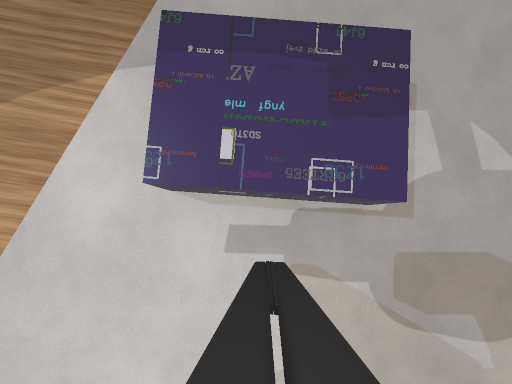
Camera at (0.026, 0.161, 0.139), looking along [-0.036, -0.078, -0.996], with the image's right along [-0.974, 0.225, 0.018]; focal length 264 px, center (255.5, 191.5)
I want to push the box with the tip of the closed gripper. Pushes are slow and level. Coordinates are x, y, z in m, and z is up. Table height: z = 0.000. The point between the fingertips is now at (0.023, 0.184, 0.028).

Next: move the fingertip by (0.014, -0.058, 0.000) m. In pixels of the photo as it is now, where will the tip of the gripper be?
(207, 138)

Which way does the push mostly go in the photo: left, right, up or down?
up

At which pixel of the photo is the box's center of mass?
(277, 119)

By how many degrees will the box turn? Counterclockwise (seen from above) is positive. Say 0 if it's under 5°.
-21

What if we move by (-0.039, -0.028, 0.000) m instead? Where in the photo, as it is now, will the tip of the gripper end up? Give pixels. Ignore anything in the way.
(342, 178)
